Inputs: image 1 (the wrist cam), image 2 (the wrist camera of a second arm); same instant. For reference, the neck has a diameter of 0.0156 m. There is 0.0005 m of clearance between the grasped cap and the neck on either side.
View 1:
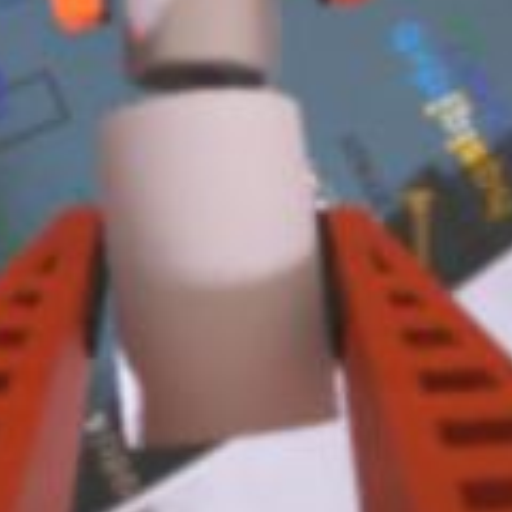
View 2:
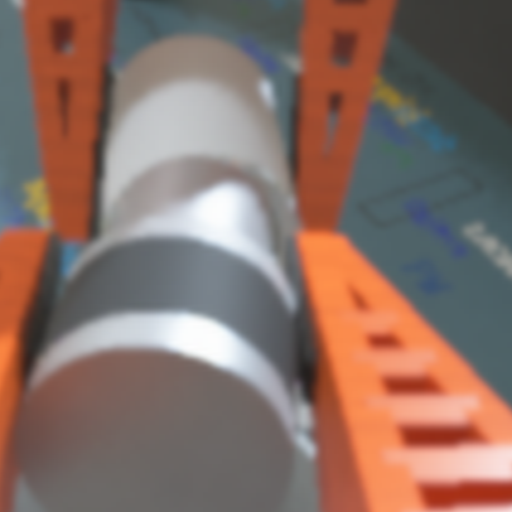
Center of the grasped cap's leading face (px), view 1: (196, 119)
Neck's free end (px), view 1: (201, 80)
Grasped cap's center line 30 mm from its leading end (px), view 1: (232, 413)
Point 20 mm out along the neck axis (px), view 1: (200, 282)
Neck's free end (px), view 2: (195, 224)
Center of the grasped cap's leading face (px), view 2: (201, 243)
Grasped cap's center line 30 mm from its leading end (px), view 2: (191, 118)
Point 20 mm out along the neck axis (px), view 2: (209, 144)
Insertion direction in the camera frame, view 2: [-0.11, 0.36, -0.93]
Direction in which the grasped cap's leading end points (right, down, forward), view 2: [0.01, 0.42, -0.91]
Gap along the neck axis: 3.2 mm
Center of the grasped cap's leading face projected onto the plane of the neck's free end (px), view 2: (199, 258)
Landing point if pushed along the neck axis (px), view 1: (196, 89)
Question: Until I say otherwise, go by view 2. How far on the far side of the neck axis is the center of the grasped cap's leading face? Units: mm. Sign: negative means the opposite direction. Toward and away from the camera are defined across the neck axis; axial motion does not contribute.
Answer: 3.8
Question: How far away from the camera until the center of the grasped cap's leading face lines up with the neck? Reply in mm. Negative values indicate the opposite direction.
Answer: -3.8
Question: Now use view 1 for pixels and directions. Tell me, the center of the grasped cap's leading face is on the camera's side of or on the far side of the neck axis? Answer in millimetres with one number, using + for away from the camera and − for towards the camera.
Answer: 3.9
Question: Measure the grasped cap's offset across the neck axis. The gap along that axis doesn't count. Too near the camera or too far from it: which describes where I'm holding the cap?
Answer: Too far from it.
